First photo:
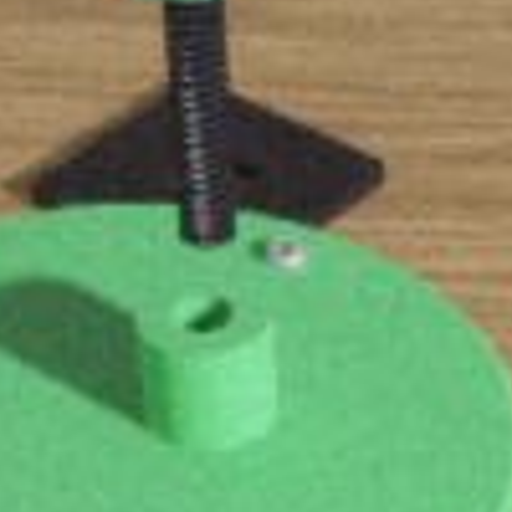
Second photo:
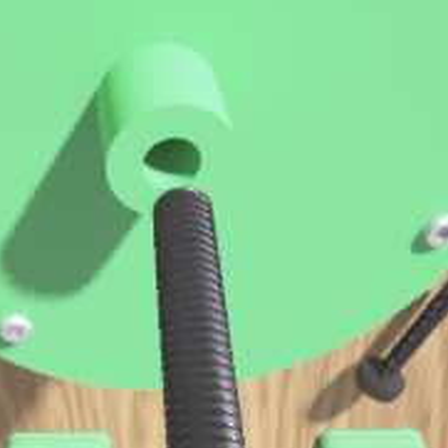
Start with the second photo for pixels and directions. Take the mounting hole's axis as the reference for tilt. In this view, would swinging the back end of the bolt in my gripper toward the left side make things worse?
Yes
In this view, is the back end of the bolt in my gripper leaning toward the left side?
Yes
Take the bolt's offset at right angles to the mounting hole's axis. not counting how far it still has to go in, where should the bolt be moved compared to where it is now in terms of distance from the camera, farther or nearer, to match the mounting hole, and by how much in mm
farther, 1.2 mm
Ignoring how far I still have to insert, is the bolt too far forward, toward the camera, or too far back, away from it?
It's too far forward.
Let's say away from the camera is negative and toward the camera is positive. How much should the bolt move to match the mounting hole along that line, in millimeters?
-1.2 mm
